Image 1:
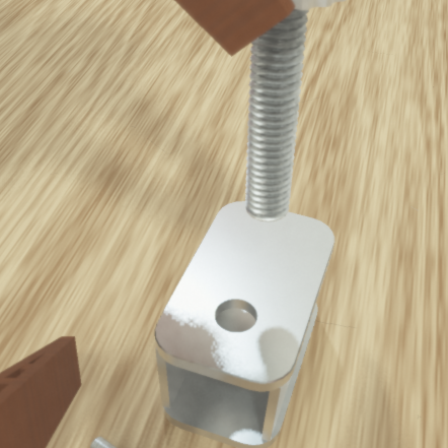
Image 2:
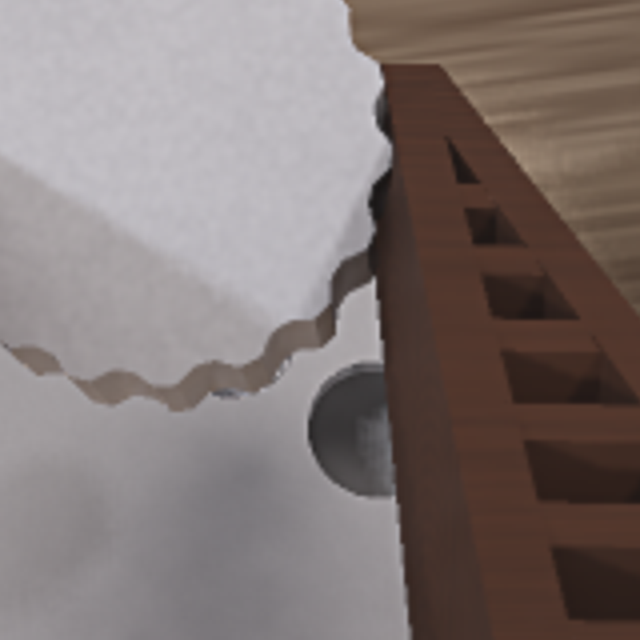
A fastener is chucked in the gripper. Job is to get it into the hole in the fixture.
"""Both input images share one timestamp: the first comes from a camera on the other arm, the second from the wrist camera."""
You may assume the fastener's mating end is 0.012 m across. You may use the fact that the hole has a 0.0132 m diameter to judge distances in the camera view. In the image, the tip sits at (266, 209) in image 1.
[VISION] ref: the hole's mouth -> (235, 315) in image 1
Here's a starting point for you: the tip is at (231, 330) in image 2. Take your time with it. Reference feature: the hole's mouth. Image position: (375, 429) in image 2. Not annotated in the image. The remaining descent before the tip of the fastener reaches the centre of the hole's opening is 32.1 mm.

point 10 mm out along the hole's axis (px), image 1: (237, 293)
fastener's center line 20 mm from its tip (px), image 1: (271, 143)
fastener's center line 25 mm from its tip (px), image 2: (205, 273)
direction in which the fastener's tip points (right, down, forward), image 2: [0.15, 0.33, 0.93]
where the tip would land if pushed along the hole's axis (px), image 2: (239, 403)
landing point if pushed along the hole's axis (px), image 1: (258, 287)
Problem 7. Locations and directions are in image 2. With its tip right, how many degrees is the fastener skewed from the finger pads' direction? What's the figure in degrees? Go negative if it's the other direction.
5
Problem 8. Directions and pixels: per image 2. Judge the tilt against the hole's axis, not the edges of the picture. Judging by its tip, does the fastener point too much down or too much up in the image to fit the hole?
up
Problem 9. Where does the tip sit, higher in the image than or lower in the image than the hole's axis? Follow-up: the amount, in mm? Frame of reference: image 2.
2.7 mm higher
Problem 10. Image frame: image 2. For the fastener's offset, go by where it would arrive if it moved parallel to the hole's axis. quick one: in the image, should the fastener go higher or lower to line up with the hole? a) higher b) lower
b
